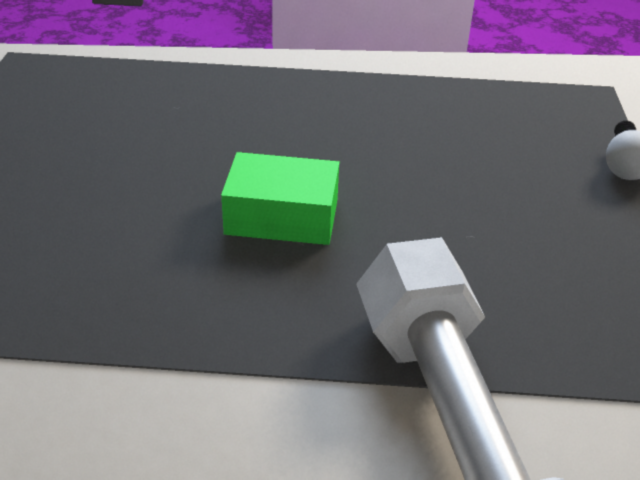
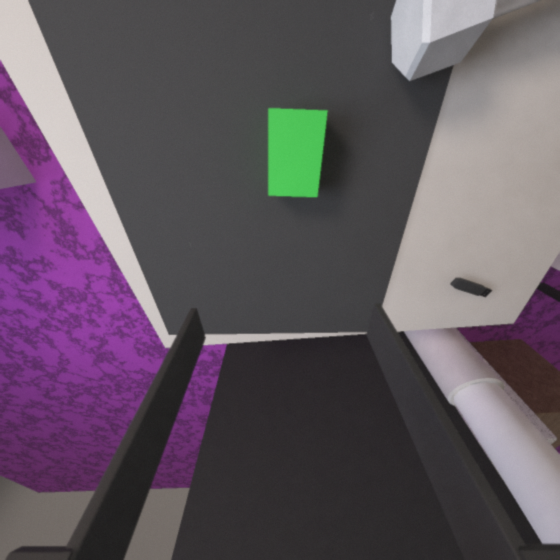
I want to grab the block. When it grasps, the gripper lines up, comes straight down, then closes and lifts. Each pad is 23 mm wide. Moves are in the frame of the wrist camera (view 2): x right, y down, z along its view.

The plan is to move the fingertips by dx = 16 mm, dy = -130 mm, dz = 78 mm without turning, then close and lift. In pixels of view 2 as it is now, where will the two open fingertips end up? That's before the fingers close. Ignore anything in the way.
(250, 162) and (352, 159)

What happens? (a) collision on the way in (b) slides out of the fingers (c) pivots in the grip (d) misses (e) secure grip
e
